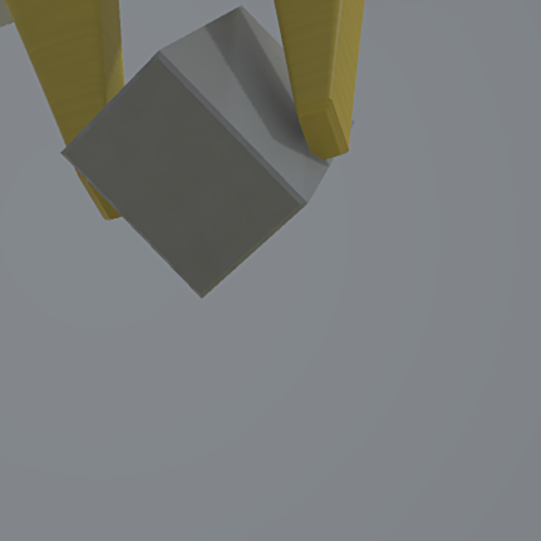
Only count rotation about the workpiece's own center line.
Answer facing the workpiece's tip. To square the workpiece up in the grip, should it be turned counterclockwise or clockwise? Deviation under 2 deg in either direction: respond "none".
Clockwise
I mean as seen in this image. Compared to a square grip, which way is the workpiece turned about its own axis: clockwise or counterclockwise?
Counterclockwise
